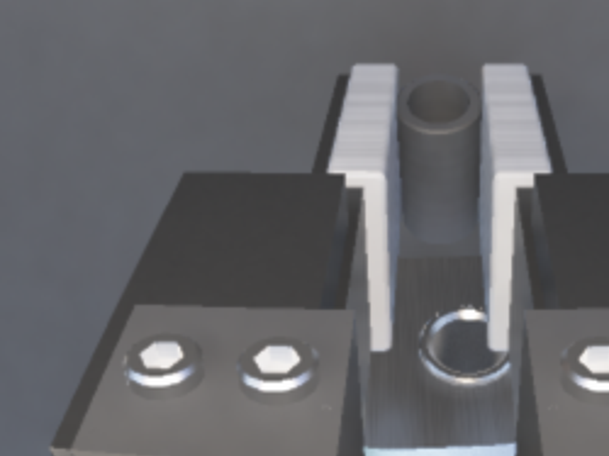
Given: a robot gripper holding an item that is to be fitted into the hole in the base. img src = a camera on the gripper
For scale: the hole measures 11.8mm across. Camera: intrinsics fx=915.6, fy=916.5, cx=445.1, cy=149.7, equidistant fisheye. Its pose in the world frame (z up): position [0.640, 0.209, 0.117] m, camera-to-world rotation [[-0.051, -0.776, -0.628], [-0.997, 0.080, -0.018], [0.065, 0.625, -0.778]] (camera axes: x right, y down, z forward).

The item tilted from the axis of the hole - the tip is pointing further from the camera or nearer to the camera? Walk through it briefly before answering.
If it were straight, the item would be seen about 47° from end-on
It's seen about 40° from end-on
Its rear end leans 47 - 40 = 7° nearer to the camera, so its tip points further from the camera
So: Further

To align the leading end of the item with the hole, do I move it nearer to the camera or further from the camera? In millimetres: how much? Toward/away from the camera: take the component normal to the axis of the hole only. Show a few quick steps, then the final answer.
Tip at (440, 214), hole at (468, 341)
Gap along the axis ≈ 23.6 mm
Pushed straight in, it lands at (438, 317)
Its miss has a component of 23.5 px further from the camera
Scale that way ≈ 4.59 px/mm
Offset = 23.5 / 4.59 = 5.1 mm
So: 5.1 mm nearer

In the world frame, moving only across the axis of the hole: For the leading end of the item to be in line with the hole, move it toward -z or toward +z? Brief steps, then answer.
Move to the right ≈ 5.0 mm, along [-0.07, -0.99, 0.10]
Move further from the camera ≈ -5.1 mm, along [-0.01, -0.10, -1.00]
z: 5.0 × 0.1 + -5.1 × -1.0 = 5.6 mm
So: +z

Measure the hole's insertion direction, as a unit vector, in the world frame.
[-1.00, 0.07, 0.00]

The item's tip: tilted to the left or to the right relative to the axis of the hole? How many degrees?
1° right

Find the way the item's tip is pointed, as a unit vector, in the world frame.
[-0.99, 0.03, -0.13]

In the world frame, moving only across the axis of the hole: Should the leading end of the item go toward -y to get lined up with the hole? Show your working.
Move to the right ≈ 5.0 mm, along [-0.07, -0.99, 0.10]
Move further from the camera ≈ -5.1 mm, along [-0.01, -0.10, -1.00]
y: 5.0 × -0.99 + -5.1 × -0.1 = -4.4 mm
So: Yes

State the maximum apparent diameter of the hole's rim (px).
72

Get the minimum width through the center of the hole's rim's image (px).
55

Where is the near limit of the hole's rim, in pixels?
(467, 370)

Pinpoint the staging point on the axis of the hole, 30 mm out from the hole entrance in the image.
(475, 206)

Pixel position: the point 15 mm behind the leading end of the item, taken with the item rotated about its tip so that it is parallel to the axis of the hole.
(442, 134)
